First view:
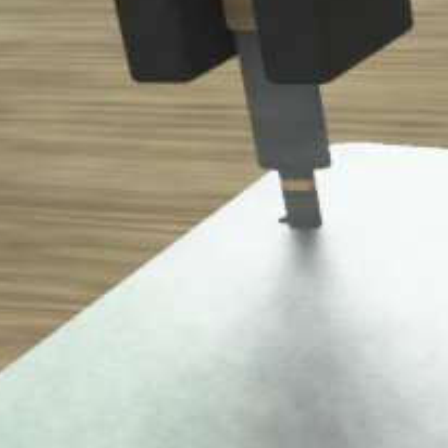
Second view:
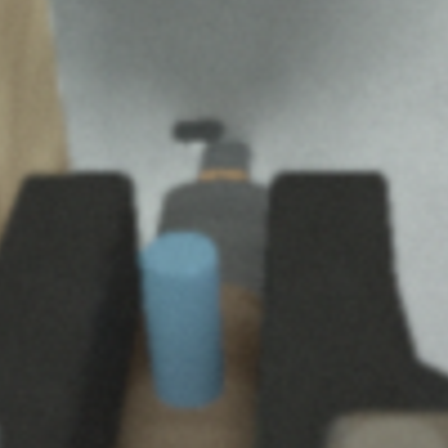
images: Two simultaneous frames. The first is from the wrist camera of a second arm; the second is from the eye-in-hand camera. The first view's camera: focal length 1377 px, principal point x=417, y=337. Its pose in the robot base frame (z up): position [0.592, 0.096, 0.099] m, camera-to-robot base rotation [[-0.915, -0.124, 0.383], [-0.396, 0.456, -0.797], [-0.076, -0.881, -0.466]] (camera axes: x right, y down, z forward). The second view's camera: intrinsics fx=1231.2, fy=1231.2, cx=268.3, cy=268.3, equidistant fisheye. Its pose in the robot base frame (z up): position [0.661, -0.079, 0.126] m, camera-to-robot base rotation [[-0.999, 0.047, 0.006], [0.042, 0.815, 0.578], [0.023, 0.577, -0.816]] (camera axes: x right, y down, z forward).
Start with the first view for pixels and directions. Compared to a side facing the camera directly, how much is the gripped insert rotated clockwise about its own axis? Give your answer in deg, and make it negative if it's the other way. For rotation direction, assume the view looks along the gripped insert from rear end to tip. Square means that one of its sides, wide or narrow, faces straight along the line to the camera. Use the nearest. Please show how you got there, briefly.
Across its tip, its midline runs from x=289, y=225 to x=321, y=226
Square to the camera, that would run from x=287, y=229 to x=323, y=223
So it's rolled about 32° clockwise
Answer: 32
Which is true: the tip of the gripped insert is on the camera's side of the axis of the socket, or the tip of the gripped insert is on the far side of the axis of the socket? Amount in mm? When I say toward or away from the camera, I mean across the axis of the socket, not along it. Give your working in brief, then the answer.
The first view: tip at x=305, y=226, socket at x=296, y=220
The second view: tip at x=227, y=152, socket at x=198, y=132
Let g be the gap along the axis, d the offset away from the first view's camera, and s the offset to the right in the first view
s ≈ 1.0 mm
In the first view it looks -0.8 mm out along the axis: 0.92 g + 0.38 d = -0.8
In the second view it looks 1.5 mm out along the axis: 0.48 g - 0.7 d - 0.53 s = 1.5
Solving: g = 0.3 mm, d = -2.7 mm
Answer: 2.7 mm to the camera's side
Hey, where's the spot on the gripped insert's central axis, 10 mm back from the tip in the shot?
x=290, y=142
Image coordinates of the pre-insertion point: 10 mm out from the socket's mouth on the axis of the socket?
x=285, y=137
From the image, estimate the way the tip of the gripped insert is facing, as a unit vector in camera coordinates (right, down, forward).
[0.12, 0.89, 0.44]
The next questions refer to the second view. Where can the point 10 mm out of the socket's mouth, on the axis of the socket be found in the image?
x=195, y=197
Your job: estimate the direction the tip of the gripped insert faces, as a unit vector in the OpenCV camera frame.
[0.03, -0.58, 0.82]
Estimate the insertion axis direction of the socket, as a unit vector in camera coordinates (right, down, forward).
[-0.02, -0.58, 0.82]
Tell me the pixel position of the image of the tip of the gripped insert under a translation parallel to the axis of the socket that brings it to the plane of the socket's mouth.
x=227, y=150
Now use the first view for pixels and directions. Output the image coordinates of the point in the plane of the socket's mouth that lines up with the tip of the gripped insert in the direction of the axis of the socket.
x=305, y=228
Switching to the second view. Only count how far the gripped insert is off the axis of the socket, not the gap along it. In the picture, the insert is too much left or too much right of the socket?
Too much right
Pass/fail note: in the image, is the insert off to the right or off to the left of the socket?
Off to the right
